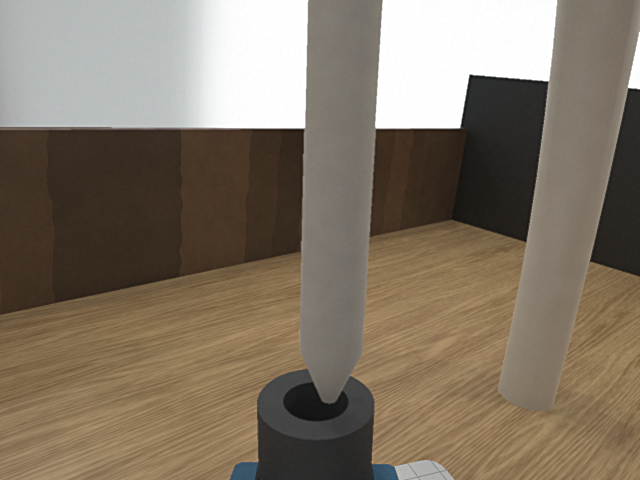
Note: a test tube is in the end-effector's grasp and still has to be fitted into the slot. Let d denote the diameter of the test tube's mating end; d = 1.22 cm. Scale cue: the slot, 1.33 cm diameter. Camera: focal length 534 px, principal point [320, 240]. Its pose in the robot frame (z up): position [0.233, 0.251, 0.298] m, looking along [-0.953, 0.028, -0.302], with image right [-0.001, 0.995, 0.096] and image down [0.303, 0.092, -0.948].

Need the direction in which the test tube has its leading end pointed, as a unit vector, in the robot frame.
[0.03, 0.06, -1.00]
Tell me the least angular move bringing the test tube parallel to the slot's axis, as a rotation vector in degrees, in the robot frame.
[1, 2, 0]
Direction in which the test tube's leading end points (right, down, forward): [-0.03, 0.96, 0.27]
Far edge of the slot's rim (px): [316, 382]
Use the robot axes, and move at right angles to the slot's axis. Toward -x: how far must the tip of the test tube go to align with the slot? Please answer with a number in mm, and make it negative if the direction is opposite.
1.8
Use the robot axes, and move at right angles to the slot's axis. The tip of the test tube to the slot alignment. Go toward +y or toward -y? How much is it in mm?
-y, 2.6 mm
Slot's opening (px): [315, 400]
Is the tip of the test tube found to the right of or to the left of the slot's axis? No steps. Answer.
Right
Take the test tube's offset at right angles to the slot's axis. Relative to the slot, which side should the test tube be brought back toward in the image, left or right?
Left
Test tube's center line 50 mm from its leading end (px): [339, 143]
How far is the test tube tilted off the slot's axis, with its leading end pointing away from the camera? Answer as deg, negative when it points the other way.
-2
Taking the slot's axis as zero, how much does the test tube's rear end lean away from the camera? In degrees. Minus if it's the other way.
2
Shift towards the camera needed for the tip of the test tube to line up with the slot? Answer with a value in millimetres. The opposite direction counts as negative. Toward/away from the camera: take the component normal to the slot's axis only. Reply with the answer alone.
-1.8
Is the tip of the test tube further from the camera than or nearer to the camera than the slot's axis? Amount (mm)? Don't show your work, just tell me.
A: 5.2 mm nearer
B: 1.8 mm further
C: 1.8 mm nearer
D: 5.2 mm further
C
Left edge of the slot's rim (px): [283, 399]
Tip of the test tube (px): [328, 398]
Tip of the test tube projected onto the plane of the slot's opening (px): [328, 406]
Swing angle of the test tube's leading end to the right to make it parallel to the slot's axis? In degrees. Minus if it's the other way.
1
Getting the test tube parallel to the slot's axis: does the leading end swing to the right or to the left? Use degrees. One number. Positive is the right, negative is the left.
1
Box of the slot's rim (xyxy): [283, 382, 348, 421]
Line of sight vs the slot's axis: 55 deg
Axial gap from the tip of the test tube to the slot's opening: 1.7 mm
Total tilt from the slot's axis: 3 deg
